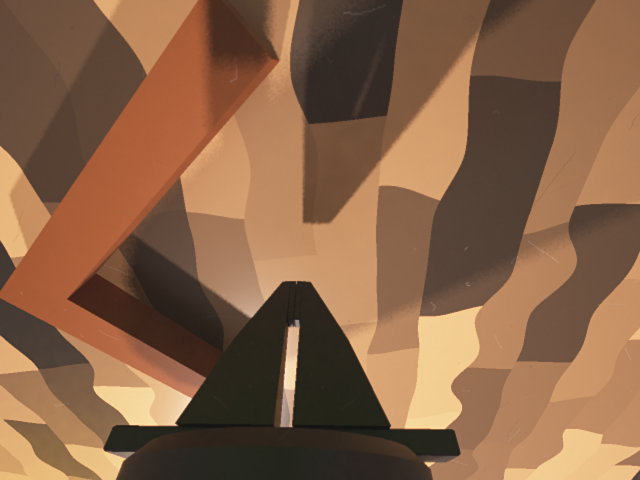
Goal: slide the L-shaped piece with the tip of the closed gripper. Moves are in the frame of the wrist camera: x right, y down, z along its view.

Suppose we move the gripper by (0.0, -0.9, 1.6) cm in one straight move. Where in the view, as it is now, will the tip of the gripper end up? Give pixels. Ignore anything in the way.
(300, 259)

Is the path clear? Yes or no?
No
